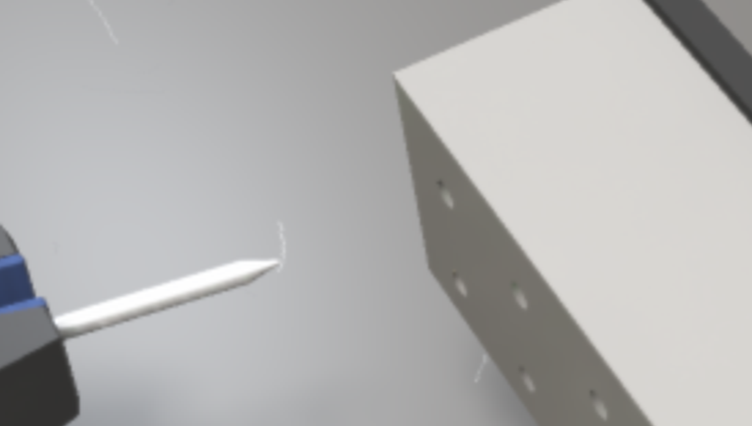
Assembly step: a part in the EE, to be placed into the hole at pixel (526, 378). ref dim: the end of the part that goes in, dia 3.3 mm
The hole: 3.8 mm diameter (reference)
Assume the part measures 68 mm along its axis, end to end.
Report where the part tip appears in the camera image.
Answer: (278, 261)
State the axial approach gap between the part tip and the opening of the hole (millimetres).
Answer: 20.0
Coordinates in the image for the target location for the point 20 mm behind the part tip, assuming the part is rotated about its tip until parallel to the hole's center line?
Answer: (145, 322)
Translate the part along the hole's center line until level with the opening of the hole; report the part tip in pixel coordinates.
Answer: (405, 204)
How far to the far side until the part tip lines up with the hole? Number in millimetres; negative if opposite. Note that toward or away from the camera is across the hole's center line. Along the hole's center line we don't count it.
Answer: -19.4
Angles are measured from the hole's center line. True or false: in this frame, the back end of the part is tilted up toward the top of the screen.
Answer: True
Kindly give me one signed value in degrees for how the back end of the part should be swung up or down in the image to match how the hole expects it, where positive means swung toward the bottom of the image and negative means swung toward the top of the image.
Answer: +8°
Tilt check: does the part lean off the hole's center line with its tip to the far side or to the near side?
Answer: near side
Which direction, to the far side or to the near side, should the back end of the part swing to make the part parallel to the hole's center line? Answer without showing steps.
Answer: near side
